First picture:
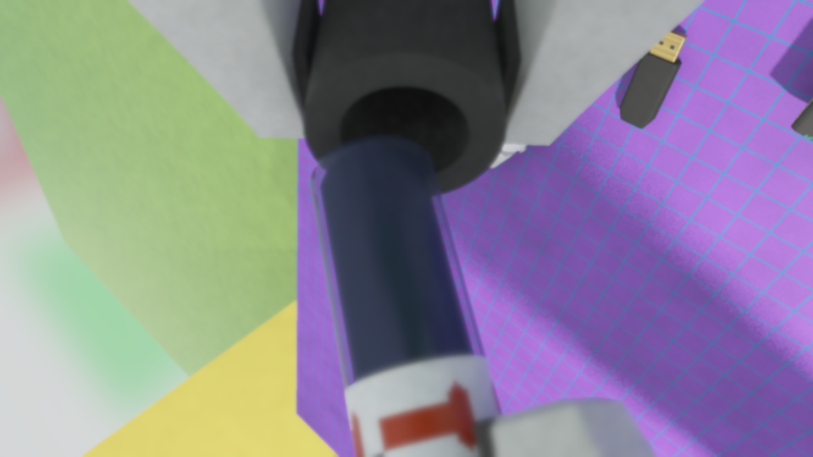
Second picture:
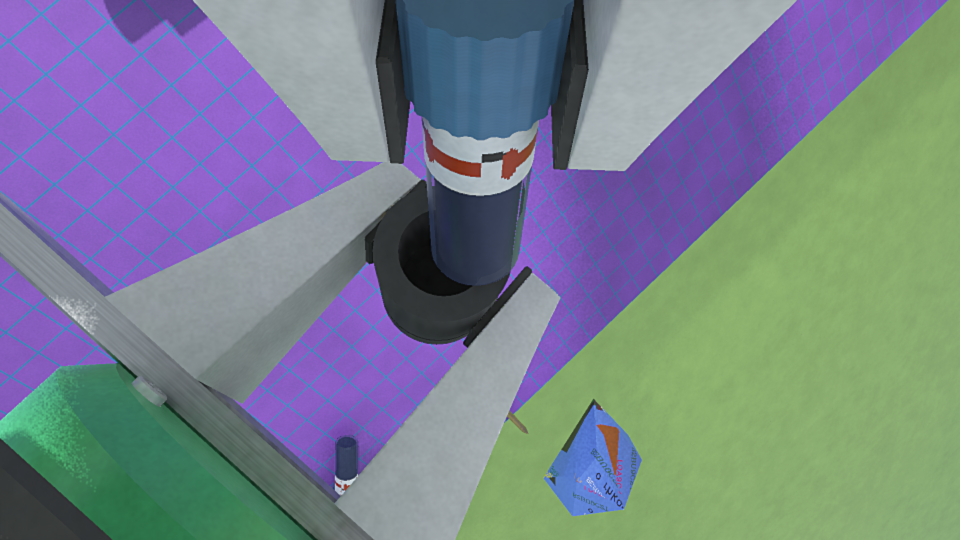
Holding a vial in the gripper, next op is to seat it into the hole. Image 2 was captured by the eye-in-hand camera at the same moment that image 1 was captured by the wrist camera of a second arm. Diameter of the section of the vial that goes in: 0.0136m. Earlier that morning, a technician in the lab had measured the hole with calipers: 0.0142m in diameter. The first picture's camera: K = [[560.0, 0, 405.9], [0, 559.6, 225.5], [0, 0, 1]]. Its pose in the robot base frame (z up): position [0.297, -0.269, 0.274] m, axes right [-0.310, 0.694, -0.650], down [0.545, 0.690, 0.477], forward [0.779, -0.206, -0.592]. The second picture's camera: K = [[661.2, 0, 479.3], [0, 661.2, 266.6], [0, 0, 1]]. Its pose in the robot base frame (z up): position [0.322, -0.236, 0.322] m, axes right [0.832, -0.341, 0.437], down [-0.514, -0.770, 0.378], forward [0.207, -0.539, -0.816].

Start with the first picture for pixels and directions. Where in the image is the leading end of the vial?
(369, 167)
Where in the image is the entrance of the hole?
(404, 136)
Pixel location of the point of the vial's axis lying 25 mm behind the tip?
(420, 393)
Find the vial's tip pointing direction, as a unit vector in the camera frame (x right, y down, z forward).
[-0.21, -0.89, 0.41]
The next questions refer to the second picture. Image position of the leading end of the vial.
(475, 250)
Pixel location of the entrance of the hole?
(443, 251)
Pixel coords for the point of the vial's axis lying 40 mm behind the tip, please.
(482, 45)
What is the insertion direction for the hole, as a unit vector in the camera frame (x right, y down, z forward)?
[-0.10, 0.23, 0.97]
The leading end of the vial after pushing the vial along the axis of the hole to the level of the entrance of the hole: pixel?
(474, 253)
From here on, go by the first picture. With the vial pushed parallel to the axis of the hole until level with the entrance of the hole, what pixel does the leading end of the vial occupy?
(370, 154)
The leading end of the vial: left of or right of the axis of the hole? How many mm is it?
Left, 3.7 mm
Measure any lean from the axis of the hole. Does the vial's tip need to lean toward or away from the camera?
It needs to lean away from the camera.
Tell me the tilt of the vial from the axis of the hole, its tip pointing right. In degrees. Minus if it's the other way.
-14.0
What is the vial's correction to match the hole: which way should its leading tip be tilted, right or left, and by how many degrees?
Right, 14.0 degrees
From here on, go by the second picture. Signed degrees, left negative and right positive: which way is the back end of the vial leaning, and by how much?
-7.6°
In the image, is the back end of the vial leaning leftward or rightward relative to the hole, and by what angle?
Leftward, 7.6°
